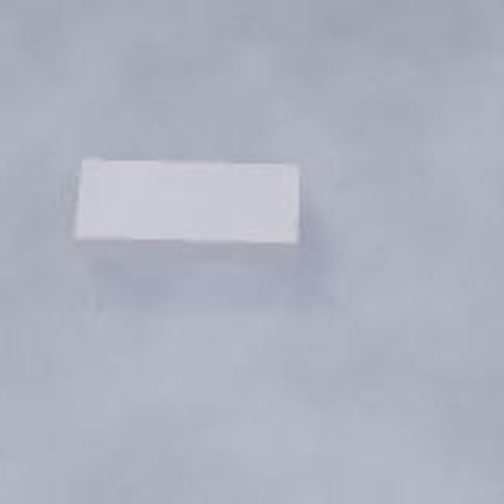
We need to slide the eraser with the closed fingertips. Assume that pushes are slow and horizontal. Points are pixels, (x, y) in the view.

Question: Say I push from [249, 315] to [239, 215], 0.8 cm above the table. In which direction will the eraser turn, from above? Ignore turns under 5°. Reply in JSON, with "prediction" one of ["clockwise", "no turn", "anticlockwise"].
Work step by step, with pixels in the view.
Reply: In the view, it goes mostly up.
The center of mass is at [189, 211].
The push's line passes right of the center of mass.
Pushing up, right of the center of mass, turns it counterclockwise.
Answer: {"prediction": "anticlockwise"}
